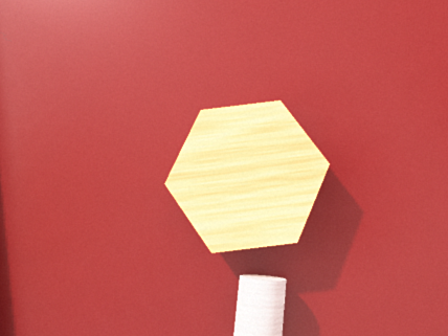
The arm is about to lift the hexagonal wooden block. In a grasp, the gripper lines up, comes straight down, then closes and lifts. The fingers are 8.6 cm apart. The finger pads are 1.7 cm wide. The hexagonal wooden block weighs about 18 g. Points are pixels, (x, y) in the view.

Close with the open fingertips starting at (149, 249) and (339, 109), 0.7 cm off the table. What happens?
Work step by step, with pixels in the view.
Way in: clear.
The fingers overlap it by 0.6 cm from their tips.
Width at the pads: 5.0 cm
Once gripped, the pads press on it head-on.
Weight: about 18 g
Center of mass: (249, 176), 0.0 cm horizontally from the middle of where it's gripped
The pads can hold that.
Answer: It's held firmly, and lifts cleanly.
